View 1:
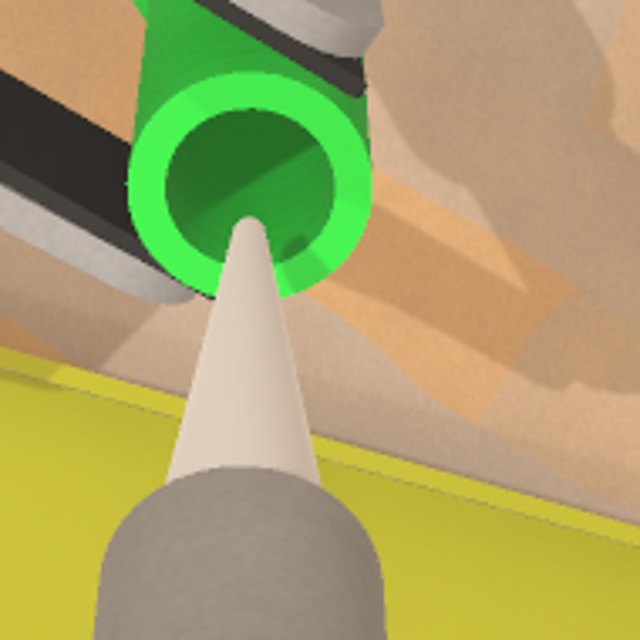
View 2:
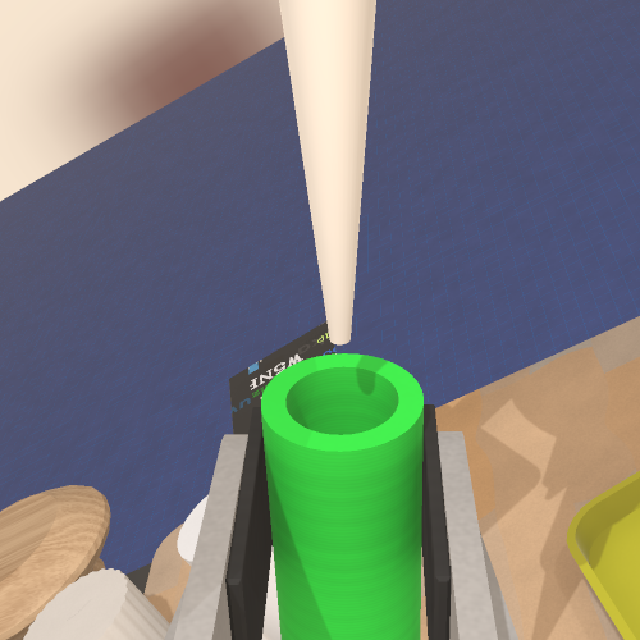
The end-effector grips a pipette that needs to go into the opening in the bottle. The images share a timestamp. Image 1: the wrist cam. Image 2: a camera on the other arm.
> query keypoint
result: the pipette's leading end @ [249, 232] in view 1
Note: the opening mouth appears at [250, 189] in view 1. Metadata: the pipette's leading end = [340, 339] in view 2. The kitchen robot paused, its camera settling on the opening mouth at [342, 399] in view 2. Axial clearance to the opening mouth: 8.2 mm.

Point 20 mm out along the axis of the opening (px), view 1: [247, 298]
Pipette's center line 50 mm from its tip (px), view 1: [241, 569]
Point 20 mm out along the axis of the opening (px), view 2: [336, 244]
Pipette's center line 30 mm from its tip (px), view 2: [330, 74]
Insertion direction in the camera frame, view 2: [0.02, 0.83, 0.55]
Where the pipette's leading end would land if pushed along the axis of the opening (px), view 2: [342, 399]
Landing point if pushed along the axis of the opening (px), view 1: [250, 189]

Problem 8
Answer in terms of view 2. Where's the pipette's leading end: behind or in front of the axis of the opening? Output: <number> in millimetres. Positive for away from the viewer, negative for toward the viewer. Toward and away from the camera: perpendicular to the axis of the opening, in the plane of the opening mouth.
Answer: 0.0

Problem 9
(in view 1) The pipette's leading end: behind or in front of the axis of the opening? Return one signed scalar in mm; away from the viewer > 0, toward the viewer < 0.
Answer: 0.0
